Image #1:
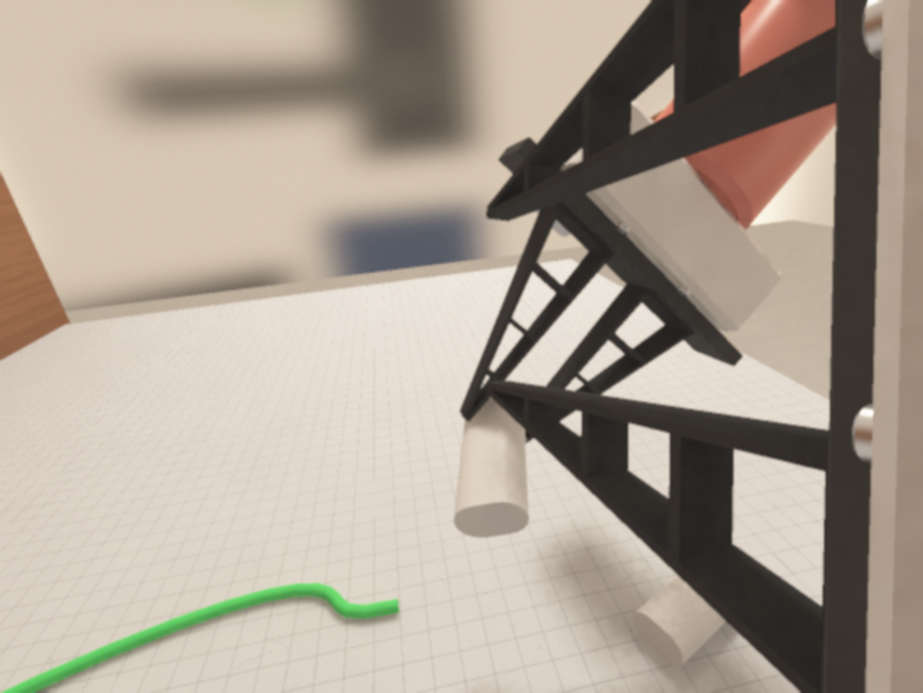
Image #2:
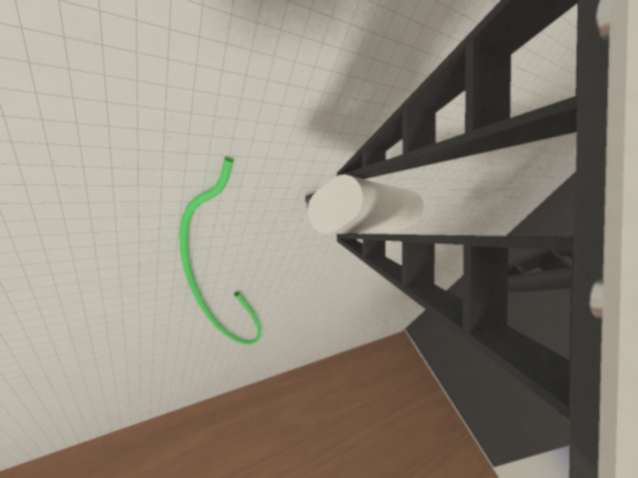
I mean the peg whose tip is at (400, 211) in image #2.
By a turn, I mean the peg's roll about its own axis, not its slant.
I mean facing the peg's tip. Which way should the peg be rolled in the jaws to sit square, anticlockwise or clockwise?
Anticlockwise
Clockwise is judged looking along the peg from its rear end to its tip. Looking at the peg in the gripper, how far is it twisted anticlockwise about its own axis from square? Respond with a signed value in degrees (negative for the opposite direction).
28
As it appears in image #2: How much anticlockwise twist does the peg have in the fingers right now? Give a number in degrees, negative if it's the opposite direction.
28
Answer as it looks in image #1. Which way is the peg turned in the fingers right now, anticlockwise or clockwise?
Clockwise
